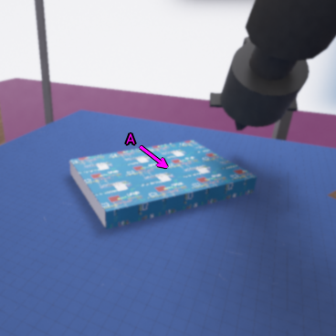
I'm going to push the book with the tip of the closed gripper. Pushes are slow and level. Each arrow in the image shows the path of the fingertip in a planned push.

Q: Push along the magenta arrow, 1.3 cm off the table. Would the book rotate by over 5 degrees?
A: Yes.
